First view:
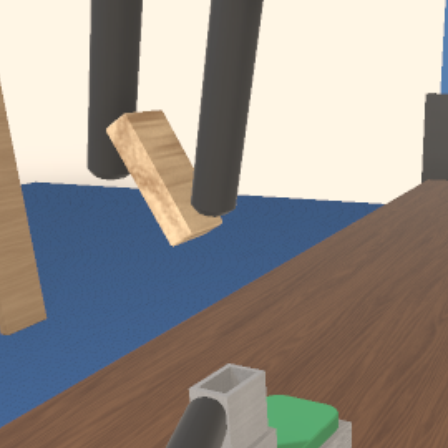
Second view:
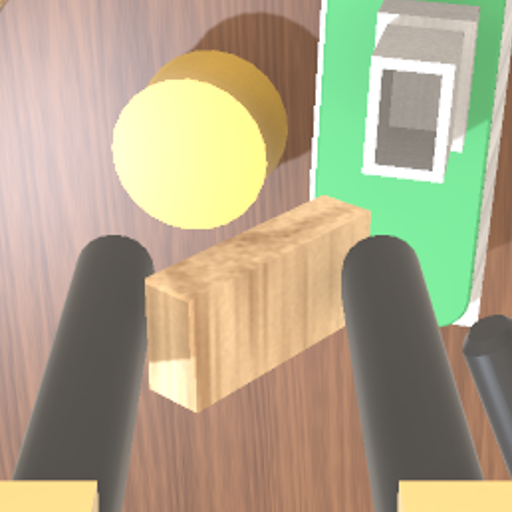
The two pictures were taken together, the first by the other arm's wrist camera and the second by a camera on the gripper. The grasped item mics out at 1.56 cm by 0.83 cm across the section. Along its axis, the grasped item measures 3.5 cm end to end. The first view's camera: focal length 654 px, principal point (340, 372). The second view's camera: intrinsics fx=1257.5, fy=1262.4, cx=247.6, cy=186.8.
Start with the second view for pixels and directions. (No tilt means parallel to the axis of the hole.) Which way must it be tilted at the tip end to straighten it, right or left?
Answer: left

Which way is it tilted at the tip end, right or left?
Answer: right

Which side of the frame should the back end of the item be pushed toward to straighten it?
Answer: Right

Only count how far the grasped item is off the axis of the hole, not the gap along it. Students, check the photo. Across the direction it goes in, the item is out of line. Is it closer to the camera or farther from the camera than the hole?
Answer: Farther

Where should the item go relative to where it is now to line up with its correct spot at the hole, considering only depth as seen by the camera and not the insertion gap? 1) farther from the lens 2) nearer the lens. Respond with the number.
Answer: 2

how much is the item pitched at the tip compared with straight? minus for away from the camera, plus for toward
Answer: +10°

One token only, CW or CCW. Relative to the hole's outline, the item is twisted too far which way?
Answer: CCW

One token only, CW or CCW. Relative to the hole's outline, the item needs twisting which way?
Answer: CW

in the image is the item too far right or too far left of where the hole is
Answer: too far left

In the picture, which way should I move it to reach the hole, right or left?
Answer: right

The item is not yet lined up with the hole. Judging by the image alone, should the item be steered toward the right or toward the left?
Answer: Toward the right
